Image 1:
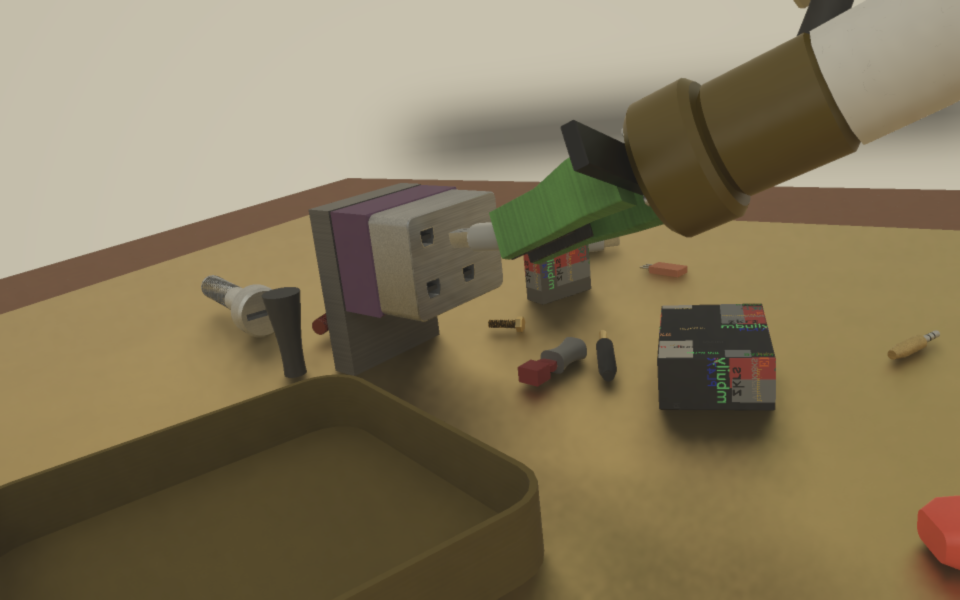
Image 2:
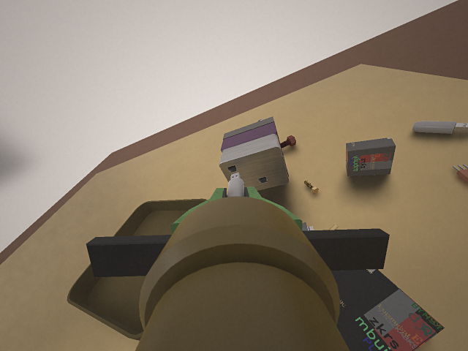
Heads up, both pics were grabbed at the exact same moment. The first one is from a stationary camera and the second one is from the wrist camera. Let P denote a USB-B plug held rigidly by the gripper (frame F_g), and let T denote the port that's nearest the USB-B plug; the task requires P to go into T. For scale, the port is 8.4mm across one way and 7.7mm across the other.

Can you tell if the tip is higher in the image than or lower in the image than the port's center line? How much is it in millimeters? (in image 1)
1 mm higher
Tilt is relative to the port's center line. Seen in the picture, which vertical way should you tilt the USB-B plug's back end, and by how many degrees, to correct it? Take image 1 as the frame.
Down, 8°
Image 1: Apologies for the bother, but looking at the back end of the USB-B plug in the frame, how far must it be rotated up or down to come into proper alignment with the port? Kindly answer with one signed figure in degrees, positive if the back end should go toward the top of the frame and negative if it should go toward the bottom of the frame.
-8°
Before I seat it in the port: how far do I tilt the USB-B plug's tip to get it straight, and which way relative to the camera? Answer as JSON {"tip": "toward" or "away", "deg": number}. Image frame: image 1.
{"tip": "away", "deg": 4}
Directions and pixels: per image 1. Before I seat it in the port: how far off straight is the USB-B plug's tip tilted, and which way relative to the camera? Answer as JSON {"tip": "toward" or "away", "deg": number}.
{"tip": "toward", "deg": 4}
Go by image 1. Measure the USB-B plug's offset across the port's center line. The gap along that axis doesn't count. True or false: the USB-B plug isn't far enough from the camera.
False
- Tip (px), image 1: (454, 238)
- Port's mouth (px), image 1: (427, 237)
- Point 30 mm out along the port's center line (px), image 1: (477, 242)
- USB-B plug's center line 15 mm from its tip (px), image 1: (481, 237)
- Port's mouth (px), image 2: (232, 169)
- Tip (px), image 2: (236, 176)
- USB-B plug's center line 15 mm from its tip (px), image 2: (236, 185)
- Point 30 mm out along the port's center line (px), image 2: (229, 189)
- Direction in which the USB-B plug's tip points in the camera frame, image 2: [0.02, -0.53, 0.85]
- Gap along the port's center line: 13 mm
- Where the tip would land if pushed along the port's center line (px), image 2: (236, 168)
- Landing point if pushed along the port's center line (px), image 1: (434, 236)
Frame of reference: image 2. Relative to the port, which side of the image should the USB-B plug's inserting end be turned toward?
Right
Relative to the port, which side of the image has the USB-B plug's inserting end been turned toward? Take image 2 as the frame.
Left
